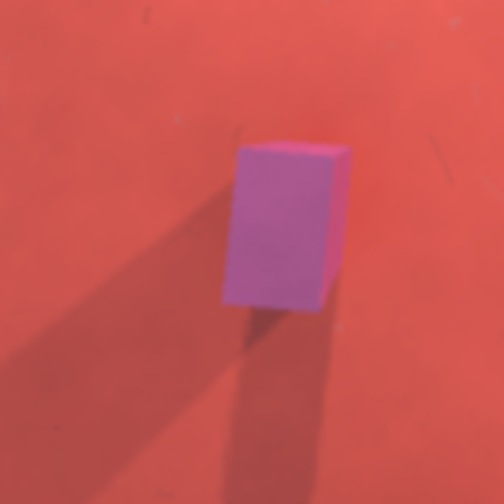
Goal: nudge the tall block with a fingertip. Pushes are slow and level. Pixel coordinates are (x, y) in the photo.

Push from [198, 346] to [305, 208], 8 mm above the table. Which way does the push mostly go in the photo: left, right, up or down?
up

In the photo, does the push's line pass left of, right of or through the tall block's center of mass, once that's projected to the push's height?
Through it

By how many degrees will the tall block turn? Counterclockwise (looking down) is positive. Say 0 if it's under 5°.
0
